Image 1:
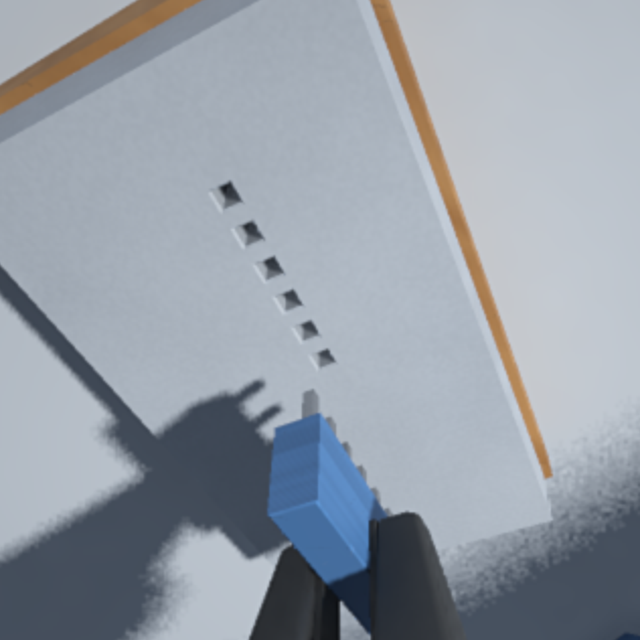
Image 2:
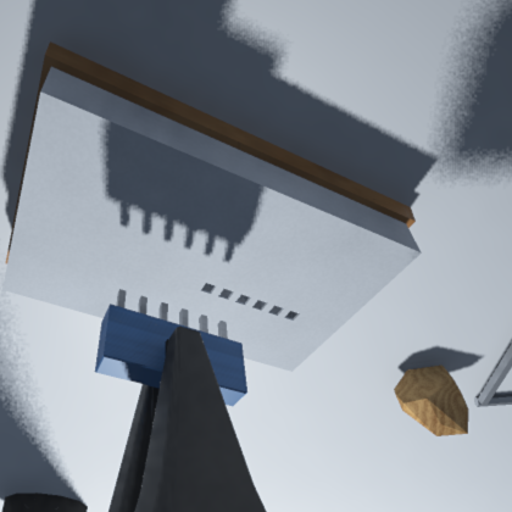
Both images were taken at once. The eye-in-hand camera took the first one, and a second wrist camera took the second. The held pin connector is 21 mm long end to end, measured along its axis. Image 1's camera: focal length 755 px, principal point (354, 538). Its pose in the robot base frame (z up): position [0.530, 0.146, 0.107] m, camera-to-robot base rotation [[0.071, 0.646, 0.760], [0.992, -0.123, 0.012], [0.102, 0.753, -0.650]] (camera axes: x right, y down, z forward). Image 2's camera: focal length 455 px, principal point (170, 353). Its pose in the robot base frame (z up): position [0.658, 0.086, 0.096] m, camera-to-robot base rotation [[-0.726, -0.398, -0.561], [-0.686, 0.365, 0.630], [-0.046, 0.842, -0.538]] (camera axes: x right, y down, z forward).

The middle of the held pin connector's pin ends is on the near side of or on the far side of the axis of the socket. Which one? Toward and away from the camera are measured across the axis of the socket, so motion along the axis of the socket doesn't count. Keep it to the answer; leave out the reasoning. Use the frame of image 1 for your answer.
far side
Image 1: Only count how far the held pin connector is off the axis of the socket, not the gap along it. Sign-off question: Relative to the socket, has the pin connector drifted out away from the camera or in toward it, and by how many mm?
Out away from the camera, 19.5 mm
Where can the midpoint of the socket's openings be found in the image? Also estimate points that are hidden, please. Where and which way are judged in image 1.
(279, 286)
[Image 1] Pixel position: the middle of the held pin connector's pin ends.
(351, 458)
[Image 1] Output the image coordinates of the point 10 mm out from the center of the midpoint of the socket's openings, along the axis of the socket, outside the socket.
(273, 335)
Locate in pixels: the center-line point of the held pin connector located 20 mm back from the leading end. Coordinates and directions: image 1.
(352, 576)
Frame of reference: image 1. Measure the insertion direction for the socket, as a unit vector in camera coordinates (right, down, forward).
[0.00, -0.79, 0.62]
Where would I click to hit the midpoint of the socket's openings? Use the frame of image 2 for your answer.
(251, 302)
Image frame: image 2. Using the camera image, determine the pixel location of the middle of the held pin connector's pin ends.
(173, 308)
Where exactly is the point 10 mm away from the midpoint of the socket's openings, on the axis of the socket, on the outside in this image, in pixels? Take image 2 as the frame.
(255, 331)
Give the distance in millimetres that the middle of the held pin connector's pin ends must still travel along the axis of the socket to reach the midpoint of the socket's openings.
10.5 mm
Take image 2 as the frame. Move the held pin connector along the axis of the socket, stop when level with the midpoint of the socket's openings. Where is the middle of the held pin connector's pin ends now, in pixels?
(173, 277)
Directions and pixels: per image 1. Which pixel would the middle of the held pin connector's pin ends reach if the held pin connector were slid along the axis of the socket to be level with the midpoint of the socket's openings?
(351, 407)
